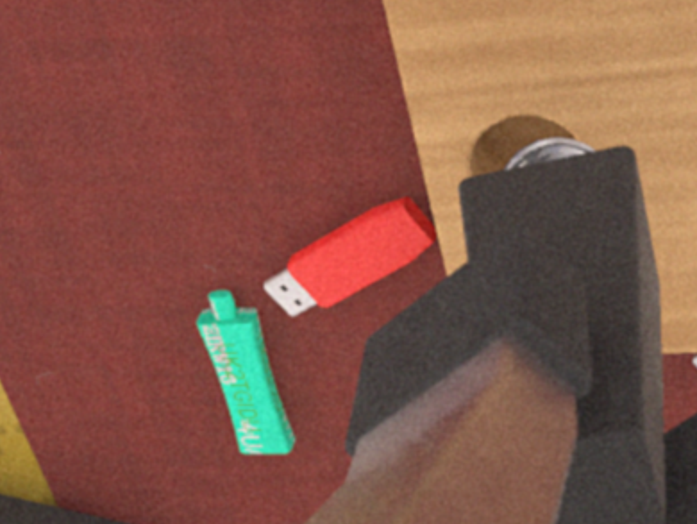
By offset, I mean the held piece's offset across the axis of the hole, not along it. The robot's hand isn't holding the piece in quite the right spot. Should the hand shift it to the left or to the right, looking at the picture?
It should shift it to the left.
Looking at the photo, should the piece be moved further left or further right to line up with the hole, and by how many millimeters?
Further left, 4.5 mm
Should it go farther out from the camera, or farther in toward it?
Farther out from the camera, 4.1 mm.
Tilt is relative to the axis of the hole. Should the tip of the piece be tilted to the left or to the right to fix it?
The tip should be tilted to the right.
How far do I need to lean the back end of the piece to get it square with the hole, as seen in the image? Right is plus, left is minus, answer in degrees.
-5°
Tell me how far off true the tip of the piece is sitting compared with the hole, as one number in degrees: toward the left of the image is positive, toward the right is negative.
5°
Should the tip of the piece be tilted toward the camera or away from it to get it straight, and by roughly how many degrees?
Toward the camera, 7°
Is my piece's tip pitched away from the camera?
Yes.
